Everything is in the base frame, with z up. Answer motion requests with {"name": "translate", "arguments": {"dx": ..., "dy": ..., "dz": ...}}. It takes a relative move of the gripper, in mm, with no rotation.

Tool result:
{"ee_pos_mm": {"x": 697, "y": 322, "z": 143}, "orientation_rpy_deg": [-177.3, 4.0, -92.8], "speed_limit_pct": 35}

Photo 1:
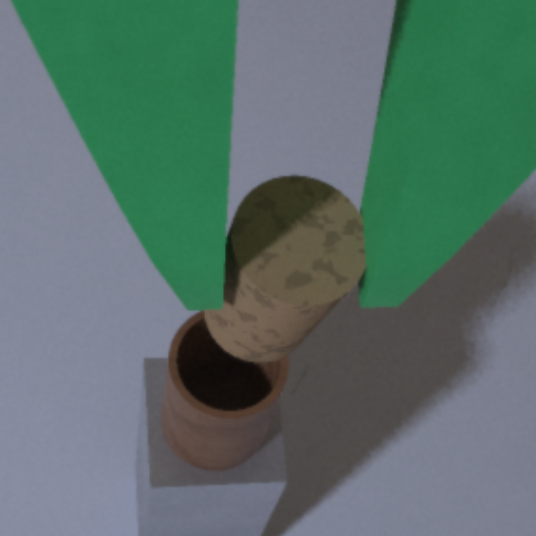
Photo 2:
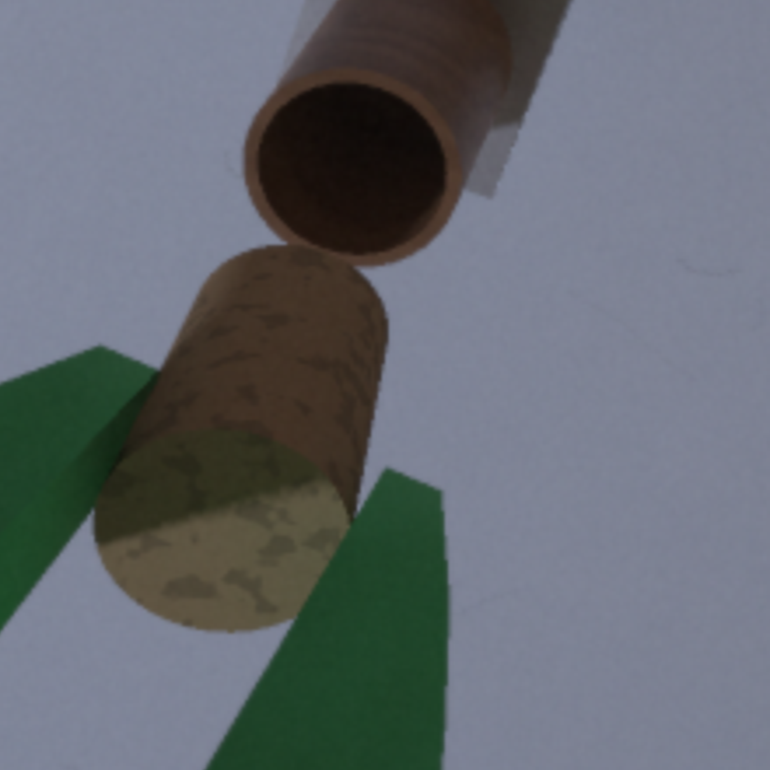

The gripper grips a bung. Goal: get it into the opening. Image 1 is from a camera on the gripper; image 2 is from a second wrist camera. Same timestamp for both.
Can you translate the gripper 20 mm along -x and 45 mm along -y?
{"name": "translate", "arguments": {"dx": -20, "dy": -45, "dz": 0}}
